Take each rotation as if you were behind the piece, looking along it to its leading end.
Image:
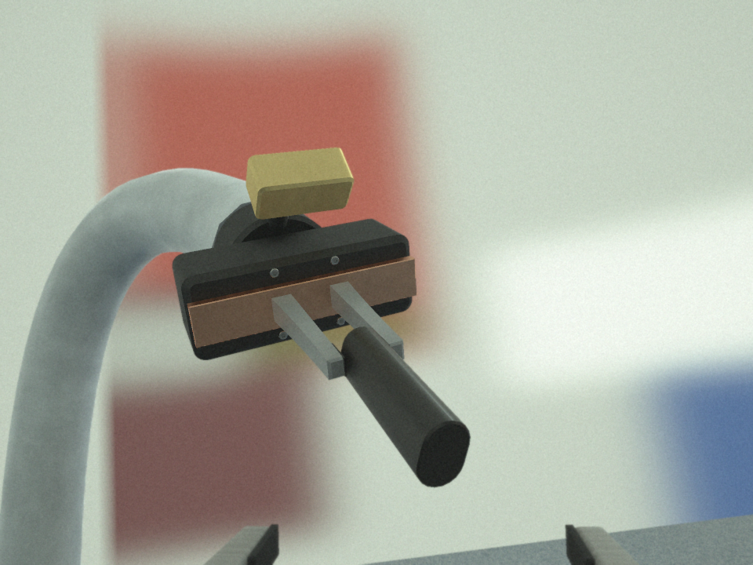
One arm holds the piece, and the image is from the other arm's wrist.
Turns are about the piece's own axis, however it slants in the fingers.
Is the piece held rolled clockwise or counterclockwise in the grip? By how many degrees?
18 degrees counterclockwise
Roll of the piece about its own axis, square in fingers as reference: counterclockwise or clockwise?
counterclockwise
